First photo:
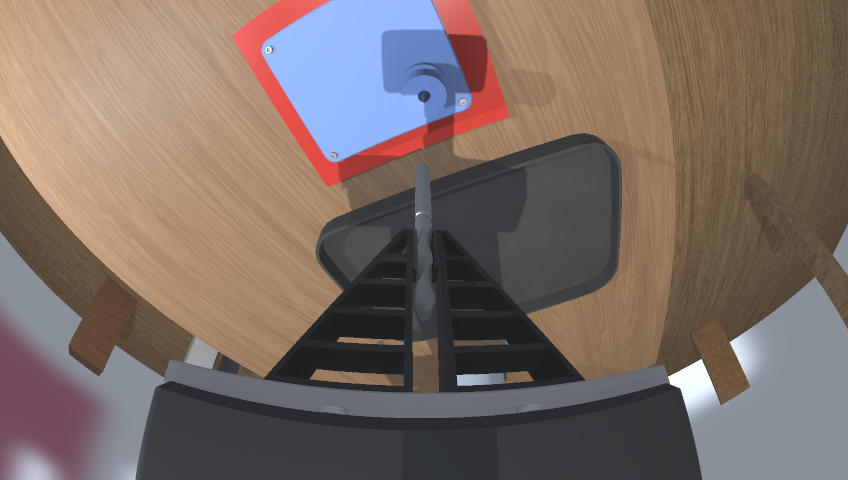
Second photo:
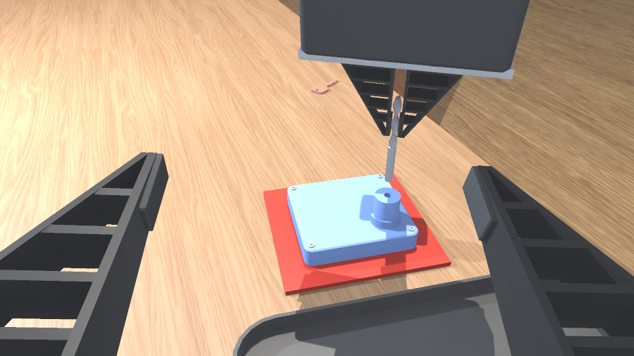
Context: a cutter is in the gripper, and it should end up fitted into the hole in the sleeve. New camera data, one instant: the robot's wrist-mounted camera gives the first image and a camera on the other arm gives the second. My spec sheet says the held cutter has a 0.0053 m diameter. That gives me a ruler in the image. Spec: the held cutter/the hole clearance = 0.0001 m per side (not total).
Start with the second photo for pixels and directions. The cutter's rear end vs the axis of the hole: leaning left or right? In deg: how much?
0.0°

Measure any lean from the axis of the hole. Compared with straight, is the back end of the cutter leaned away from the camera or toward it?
Toward the camera

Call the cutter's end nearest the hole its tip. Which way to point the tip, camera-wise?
Toward the camera.

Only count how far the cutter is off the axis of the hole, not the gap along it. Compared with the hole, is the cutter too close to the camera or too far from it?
Too close

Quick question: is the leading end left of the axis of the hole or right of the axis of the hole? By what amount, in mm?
left, 1 mm

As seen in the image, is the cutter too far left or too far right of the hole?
Too far left
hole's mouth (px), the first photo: (424, 96)
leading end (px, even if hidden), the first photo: (422, 168)
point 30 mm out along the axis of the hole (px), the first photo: (426, 118)
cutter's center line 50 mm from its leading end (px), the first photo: (424, 272)
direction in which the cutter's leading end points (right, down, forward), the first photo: [-0.02, -0.72, 0.69]
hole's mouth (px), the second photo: (387, 195)
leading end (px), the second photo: (388, 180)
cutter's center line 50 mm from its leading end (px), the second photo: (395, 117)
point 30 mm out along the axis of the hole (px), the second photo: (391, 161)
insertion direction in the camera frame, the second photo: [0.00, 0.82, 0.58]
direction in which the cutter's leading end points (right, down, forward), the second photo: [0.01, 0.77, 0.64]
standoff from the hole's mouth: 29 mm
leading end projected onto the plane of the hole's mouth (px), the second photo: (384, 212)
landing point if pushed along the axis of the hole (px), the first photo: (421, 139)

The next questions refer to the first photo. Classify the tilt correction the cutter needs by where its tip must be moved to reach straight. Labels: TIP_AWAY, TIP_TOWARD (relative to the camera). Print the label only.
TIP_AWAY
